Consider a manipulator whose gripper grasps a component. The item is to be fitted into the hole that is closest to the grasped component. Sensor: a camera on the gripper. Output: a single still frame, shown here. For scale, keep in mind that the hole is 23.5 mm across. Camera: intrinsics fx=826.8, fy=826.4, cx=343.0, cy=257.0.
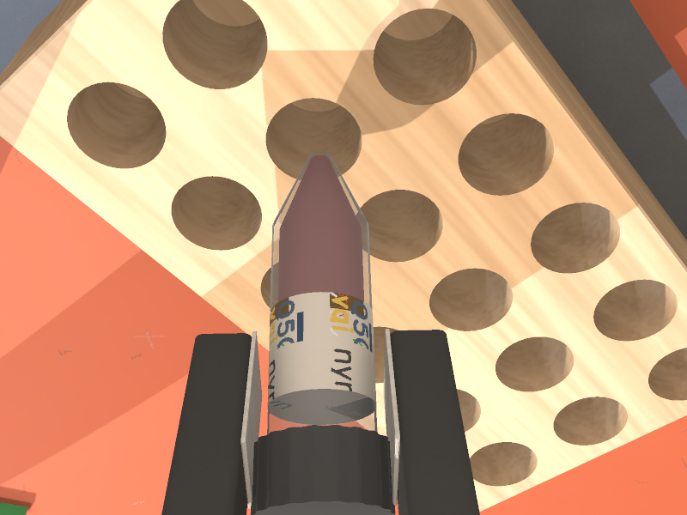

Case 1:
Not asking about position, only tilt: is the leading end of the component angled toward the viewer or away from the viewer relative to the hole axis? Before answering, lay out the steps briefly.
Leading end at (320, 158)
50 mm back along its center line: (321, 351)
If it were straight, that would be at (315, 293)
The difference has a component of 70.7 px away from the viewer
At about 3.66 px/mm, that's 70.7 / 3.66 = 19.3 mm
Its rear end leans asin(19.3 / 50) = 23° that way, so its leading end points toward the viewer
Answer: toward
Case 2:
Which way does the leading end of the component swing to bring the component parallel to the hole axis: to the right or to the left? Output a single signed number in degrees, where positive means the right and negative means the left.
2
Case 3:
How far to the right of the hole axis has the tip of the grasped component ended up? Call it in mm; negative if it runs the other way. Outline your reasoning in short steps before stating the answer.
Leading end at (320, 158), hole at (313, 141)
Gap along the axis ≈ 4.9 mm
Pushed straight in, it lands at (320, 147)
Its miss has a component of 6.7 px to the right
Scale that way ≈ 4.09 px/mm
Offset = 6.7 / 4.09 = 1.6 mm
Answer: 1.6
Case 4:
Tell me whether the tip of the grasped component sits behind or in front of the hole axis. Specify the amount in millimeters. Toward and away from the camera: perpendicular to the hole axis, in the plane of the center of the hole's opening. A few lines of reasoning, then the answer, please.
Leading end at (320, 158), hole at (313, 141)
Gap along the axis ≈ 4.9 mm
Pushed straight in, it lands at (320, 147)
Its miss has a component of 5.9 px away from the viewer
Scale that way ≈ 3.56 px/mm
Offset = 5.9 / 3.56 = 1.7 mm
Answer: 1.7 mm behind
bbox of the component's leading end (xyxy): [308, 151, 331, 164]
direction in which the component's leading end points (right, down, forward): [-0.02, -0.87, 0.49]
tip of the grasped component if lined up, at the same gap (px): (313, 152)
